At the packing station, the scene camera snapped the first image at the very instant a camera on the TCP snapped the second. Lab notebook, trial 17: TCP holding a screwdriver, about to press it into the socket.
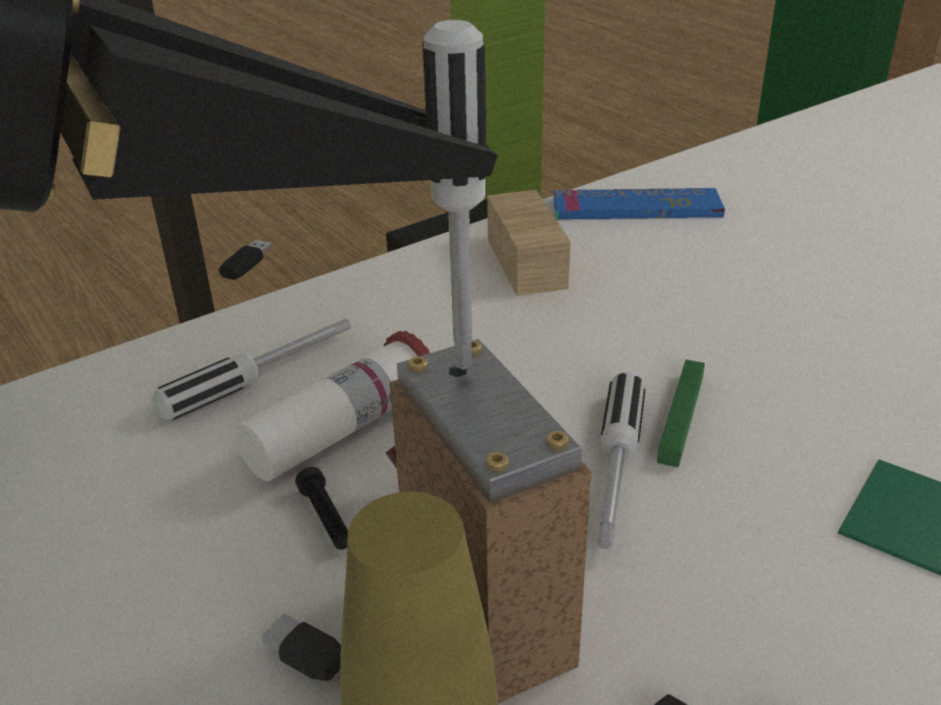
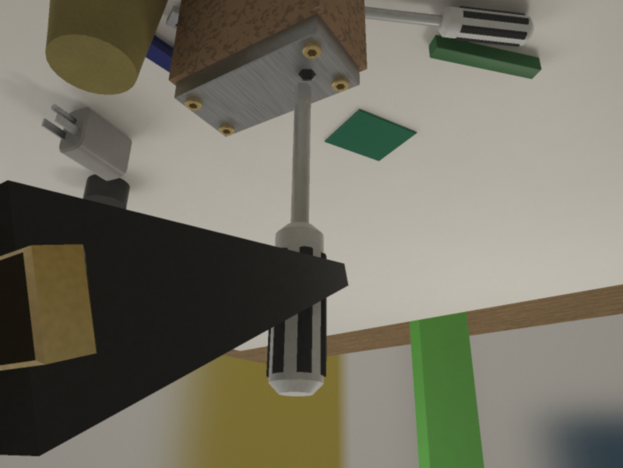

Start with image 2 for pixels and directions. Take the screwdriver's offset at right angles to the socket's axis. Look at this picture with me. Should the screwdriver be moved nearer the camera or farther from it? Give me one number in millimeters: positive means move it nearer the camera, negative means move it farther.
+2.3 mm

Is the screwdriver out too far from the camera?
Yes

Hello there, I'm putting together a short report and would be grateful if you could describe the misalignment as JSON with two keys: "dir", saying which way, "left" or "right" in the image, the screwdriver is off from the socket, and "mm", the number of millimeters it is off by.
{"dir": "left", "mm": 1.4}
